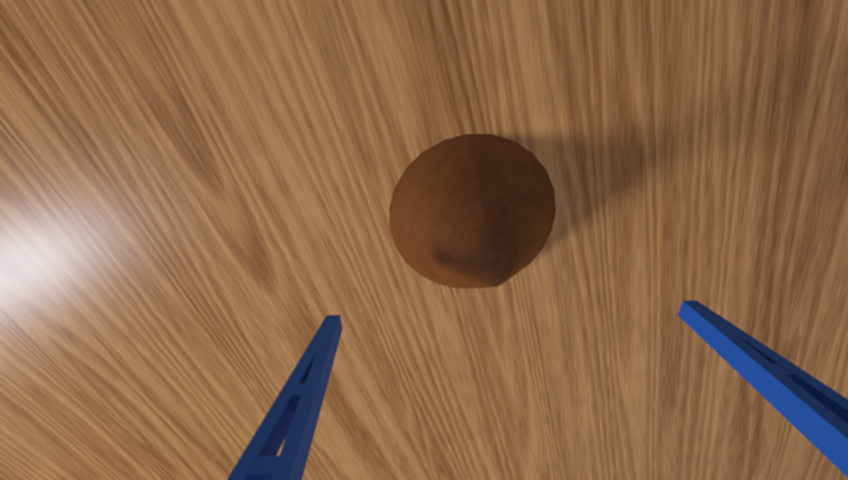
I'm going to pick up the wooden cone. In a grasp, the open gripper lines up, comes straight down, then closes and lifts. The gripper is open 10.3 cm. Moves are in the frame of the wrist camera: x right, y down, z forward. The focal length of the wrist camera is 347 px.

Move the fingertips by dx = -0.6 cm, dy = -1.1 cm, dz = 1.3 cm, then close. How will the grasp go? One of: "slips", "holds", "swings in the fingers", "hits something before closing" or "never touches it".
slips

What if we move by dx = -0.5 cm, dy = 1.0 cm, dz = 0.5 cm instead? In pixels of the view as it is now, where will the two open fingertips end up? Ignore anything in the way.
(328, 349) and (651, 336)
